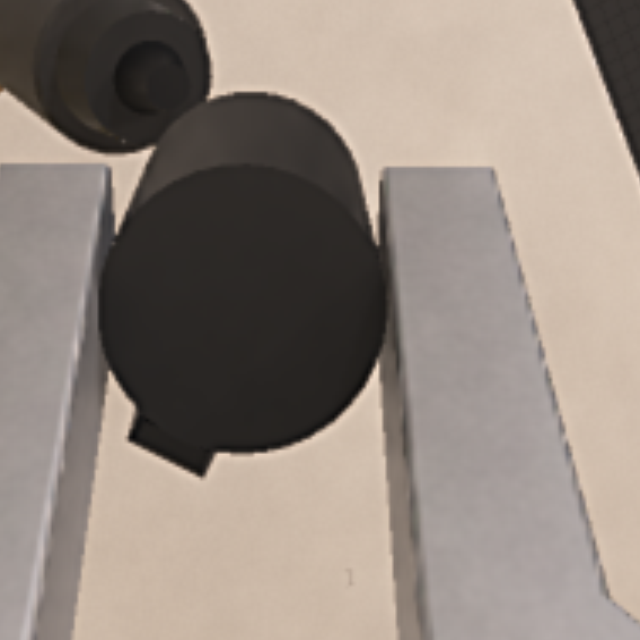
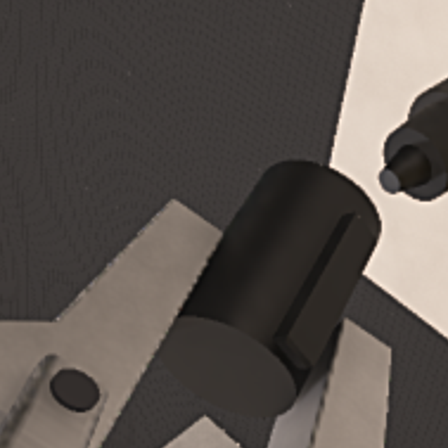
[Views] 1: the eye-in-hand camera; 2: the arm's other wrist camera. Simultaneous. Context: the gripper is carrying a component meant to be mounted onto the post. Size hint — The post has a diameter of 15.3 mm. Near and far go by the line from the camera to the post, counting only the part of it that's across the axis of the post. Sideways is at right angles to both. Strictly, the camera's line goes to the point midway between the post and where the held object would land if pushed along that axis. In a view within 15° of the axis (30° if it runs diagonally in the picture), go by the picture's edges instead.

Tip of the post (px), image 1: [168, 86]
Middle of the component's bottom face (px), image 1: [251, 203]
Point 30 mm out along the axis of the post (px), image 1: [277, 141]
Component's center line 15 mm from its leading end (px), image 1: [247, 251]
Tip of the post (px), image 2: [388, 181]
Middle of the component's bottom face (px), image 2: [320, 208]
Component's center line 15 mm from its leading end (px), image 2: [274, 285]
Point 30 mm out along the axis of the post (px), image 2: [256, 270]
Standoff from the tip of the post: 1.99 cm
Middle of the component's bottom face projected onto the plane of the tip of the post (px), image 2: [404, 153]
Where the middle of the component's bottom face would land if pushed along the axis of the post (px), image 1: [182, 159]
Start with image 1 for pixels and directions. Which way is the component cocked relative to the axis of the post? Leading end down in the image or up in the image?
Up
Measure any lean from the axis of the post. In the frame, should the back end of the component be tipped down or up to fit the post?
up
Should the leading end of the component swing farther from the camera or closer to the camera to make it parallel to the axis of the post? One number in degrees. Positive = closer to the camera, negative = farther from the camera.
18
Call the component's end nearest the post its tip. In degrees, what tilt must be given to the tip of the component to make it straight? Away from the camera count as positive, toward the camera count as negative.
-18°
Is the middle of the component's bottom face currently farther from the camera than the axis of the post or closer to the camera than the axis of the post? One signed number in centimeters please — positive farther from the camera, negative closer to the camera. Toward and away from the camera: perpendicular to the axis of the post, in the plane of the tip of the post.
0.51
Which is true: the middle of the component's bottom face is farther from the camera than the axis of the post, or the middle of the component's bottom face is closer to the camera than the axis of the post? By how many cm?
0.51 cm farther
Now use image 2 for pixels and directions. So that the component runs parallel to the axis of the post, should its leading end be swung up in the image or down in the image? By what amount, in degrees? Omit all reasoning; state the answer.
21° down
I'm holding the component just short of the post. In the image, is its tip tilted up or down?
Up
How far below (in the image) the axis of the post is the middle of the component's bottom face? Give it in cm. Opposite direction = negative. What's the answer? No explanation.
-0.24
